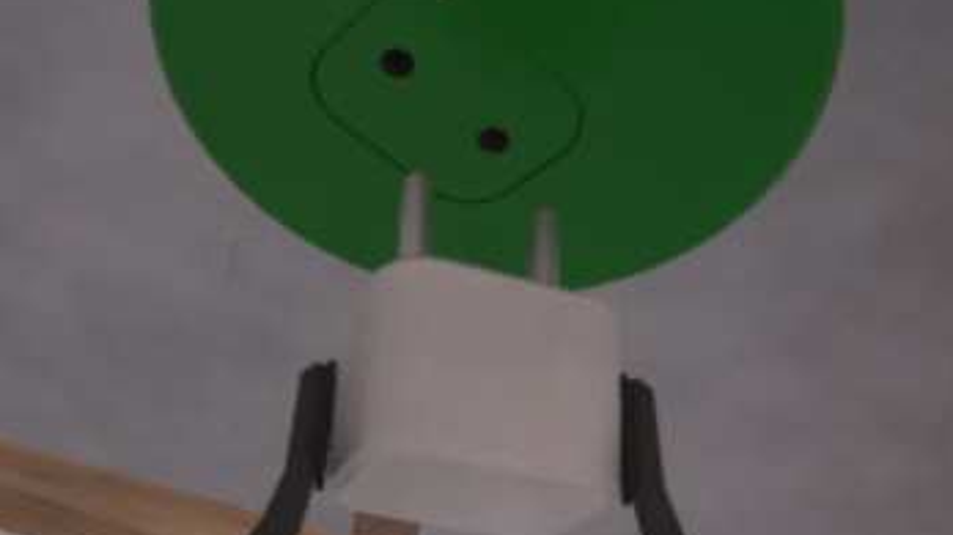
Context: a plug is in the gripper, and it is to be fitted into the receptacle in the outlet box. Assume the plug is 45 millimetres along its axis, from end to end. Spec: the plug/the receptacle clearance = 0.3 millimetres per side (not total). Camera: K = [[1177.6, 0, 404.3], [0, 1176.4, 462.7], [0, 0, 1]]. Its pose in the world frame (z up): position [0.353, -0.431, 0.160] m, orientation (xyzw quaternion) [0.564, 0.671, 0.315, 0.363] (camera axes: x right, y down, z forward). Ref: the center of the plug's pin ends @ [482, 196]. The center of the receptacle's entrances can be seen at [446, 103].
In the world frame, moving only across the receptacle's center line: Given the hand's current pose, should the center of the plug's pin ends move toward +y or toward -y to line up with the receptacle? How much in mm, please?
-y, 7.0 mm
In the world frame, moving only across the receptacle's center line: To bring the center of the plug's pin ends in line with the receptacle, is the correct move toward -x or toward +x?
-x
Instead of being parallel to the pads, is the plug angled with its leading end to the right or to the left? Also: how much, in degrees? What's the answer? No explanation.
0°
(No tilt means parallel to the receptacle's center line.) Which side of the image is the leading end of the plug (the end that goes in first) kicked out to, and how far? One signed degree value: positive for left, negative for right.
5°
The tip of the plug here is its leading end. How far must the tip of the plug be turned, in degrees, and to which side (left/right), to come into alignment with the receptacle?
5 degrees, right
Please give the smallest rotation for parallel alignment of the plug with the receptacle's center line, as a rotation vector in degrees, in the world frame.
[5, -11, 0]
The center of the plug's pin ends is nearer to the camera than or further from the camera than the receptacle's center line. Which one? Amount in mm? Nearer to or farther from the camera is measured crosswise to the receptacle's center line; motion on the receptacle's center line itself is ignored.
Further, 1.5 mm
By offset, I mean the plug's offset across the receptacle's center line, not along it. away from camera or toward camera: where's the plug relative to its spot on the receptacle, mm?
away from camera, 1.5 mm
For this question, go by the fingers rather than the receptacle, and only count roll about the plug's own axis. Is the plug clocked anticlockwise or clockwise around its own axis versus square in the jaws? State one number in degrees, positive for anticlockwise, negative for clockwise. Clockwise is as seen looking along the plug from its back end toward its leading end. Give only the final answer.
-21
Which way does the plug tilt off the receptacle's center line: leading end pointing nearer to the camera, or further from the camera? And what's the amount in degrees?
Nearer, 11°
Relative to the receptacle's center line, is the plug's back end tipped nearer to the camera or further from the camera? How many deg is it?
Further, 11°
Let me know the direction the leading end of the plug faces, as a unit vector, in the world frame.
[-0.19, -0.09, -0.98]
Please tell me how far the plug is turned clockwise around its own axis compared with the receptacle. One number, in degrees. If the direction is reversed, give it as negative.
-19
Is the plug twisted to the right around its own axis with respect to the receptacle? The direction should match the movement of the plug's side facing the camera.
No
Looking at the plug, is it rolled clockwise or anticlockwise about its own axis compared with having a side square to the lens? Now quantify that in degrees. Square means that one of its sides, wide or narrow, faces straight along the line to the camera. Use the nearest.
Clockwise, 23°
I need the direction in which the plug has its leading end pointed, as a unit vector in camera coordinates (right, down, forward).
[0.06, -0.93, 0.37]
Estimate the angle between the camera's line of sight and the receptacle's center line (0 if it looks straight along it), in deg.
40°
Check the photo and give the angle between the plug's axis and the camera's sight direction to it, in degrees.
55°
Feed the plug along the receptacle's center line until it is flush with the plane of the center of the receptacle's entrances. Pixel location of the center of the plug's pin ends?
[493, 118]
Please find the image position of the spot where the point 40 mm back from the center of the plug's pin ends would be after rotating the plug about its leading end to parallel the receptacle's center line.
[450, 433]
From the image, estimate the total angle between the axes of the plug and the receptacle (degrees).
12°
